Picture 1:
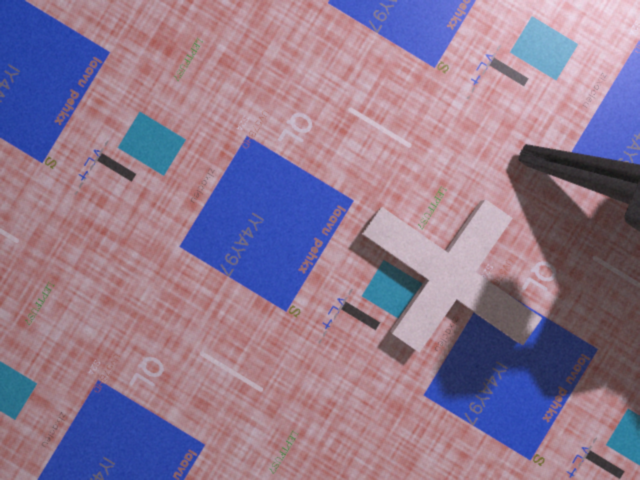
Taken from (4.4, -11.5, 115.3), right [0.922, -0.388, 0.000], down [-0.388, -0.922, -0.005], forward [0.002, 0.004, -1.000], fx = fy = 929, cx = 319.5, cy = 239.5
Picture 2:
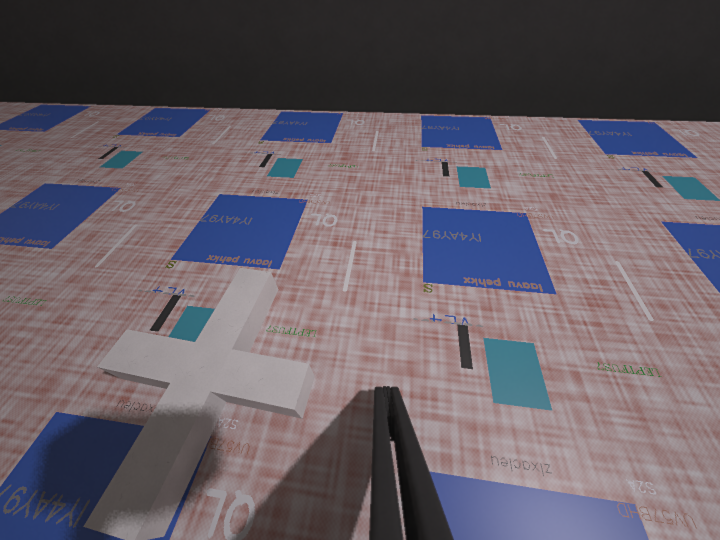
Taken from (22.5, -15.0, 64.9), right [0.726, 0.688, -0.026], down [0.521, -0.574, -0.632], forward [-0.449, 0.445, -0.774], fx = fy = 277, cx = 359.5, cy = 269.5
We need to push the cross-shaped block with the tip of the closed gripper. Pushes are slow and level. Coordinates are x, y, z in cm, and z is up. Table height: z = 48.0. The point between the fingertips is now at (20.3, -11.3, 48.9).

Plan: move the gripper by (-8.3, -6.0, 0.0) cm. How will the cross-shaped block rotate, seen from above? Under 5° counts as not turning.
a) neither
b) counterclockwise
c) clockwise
a

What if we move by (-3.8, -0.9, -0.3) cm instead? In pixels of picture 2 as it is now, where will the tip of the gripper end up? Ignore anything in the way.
(326, 363)
